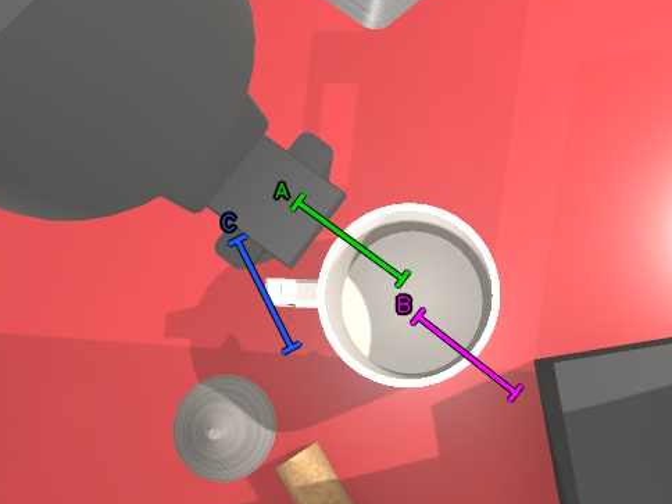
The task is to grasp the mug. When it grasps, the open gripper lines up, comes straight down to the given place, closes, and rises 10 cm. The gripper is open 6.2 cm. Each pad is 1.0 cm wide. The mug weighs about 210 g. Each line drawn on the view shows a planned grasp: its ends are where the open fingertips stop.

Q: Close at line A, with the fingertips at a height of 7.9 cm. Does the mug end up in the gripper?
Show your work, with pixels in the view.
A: Open fingertips: (297, 202) and (402, 278)
Way in: clear.
Between the pads: nothing. They close 0.3 cm short of it.
Answer: No.
